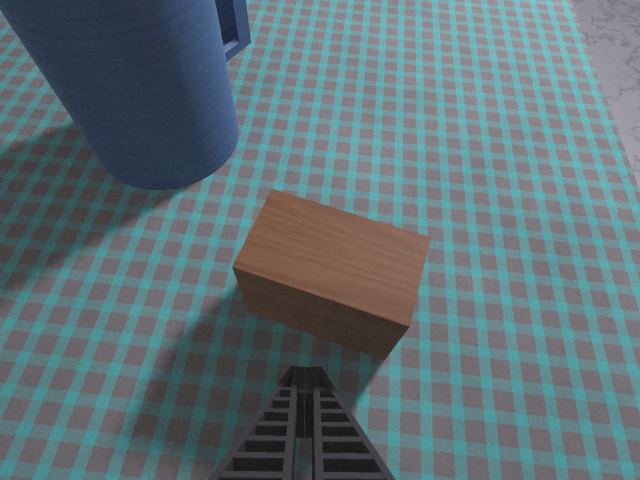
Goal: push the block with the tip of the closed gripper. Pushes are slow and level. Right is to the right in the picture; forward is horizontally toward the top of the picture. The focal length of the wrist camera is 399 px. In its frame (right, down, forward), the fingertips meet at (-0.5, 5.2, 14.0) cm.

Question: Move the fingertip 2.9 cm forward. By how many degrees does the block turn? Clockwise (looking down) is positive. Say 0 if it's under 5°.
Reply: 12

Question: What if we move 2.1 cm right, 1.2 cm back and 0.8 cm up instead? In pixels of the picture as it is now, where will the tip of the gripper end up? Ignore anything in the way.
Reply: (368, 421)

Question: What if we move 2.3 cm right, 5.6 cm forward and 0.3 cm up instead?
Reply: (362, 245)

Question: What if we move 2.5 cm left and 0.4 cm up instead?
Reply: (231, 385)

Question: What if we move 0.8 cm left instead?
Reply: (283, 387)

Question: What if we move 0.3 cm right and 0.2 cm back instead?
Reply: (313, 392)
